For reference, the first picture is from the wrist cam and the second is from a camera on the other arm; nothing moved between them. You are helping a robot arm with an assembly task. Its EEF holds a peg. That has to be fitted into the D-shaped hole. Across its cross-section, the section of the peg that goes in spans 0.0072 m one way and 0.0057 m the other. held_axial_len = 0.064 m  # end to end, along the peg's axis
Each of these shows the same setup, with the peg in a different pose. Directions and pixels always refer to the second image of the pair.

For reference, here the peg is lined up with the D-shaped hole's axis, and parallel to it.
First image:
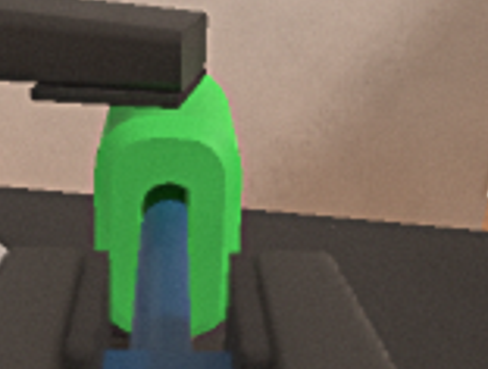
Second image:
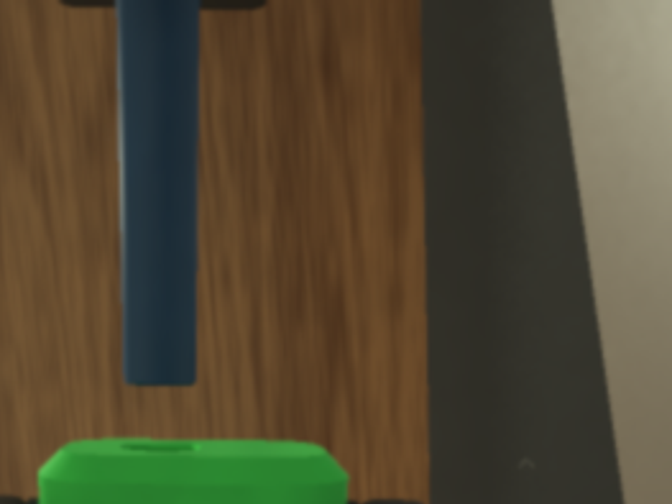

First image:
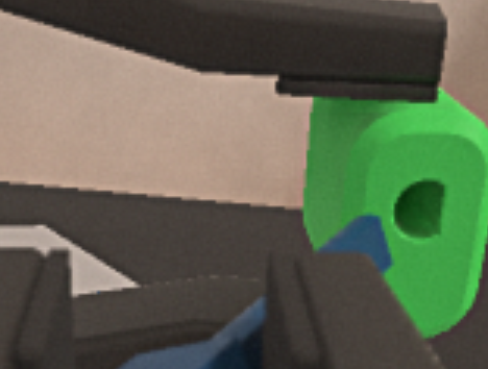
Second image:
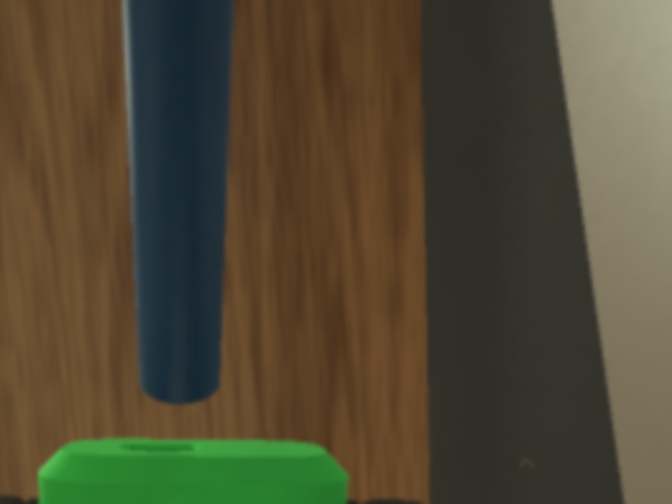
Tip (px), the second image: (179, 384)

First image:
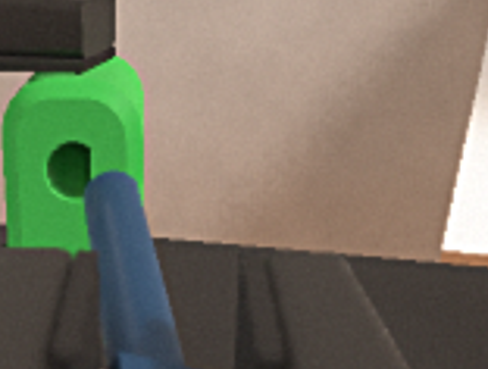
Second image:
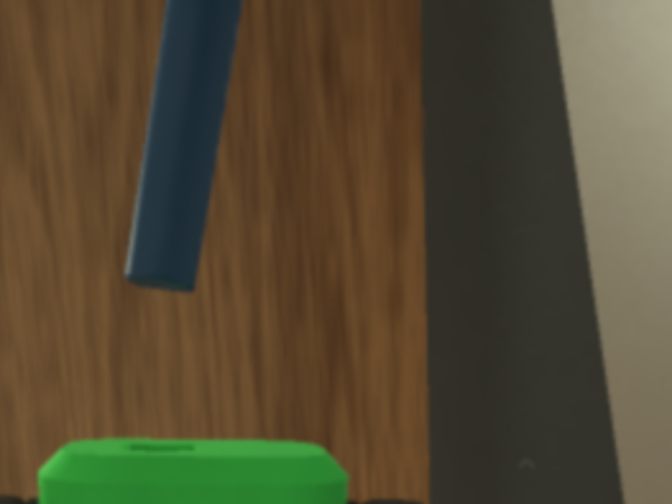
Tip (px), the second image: (159, 286)
